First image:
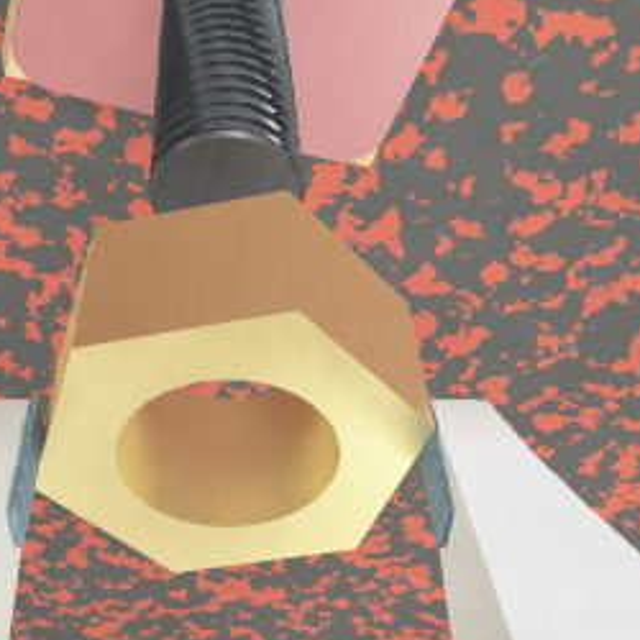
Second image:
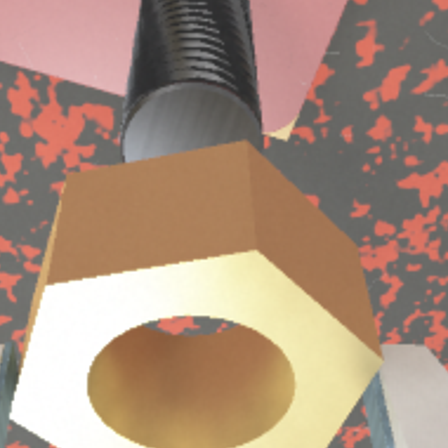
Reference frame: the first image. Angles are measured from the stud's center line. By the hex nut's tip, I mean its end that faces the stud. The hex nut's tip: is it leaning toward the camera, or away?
away

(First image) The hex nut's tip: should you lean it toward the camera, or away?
toward

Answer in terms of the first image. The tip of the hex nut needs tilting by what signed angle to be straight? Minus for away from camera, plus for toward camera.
+4°

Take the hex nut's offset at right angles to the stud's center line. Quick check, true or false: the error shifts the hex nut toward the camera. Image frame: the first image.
True

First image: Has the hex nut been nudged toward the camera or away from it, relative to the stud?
Toward it

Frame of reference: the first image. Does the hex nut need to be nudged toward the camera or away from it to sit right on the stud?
Away from it
